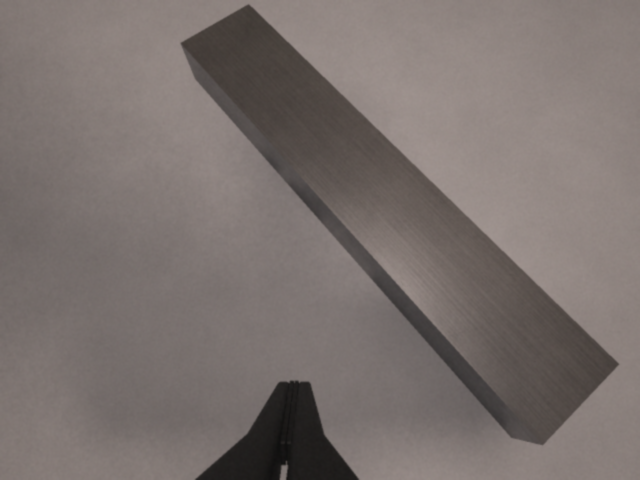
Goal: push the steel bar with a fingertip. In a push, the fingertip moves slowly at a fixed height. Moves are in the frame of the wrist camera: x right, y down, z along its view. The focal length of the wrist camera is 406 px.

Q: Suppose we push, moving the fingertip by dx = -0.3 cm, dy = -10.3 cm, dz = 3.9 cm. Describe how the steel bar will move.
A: It slides, and turns clockwise by about 10° (seen from above).

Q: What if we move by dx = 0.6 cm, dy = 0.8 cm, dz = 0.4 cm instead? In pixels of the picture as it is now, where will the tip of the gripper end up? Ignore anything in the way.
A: (312, 408)
